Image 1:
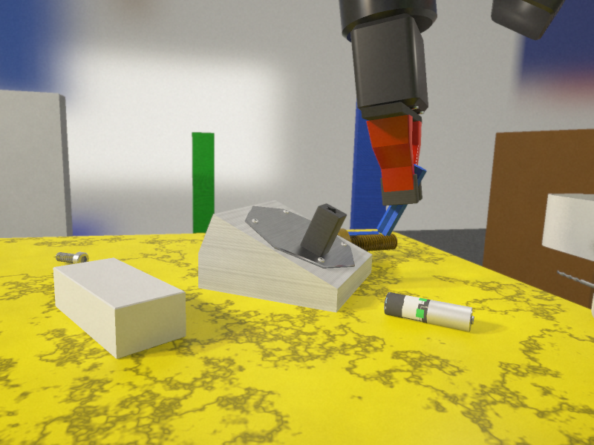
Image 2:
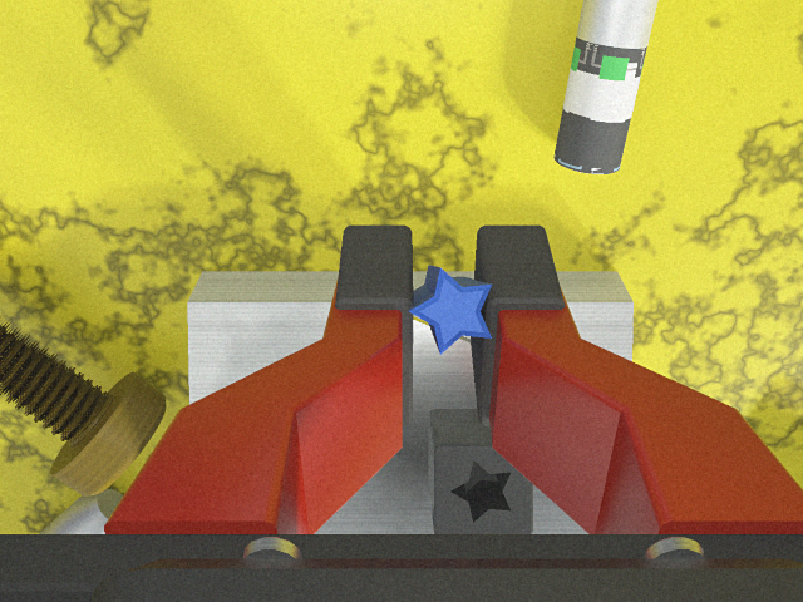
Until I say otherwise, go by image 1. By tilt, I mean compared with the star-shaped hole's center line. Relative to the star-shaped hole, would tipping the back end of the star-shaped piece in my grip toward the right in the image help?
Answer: No
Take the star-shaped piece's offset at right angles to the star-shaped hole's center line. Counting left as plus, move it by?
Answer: 38 mm
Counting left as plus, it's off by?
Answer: -38 mm
